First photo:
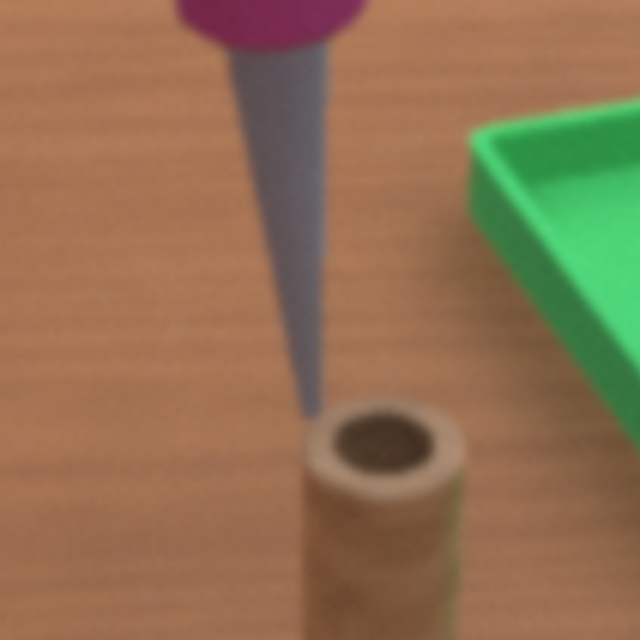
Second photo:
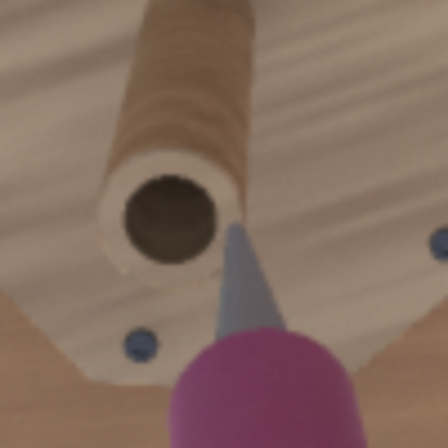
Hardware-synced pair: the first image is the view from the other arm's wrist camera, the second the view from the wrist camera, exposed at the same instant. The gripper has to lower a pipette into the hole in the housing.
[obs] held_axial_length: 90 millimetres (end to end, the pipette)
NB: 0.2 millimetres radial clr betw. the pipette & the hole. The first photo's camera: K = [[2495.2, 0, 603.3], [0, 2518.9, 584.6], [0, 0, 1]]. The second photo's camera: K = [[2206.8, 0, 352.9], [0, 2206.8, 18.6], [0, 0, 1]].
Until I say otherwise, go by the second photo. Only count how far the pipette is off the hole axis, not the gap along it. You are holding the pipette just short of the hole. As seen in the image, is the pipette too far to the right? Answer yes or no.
Yes

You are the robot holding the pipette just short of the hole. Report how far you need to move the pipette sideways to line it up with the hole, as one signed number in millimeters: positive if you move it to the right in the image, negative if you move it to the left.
-6.1 mm

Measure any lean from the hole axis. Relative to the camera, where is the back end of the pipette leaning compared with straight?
Away from the camera

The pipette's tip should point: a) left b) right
b

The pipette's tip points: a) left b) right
a

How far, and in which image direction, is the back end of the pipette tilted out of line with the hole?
5° to the right
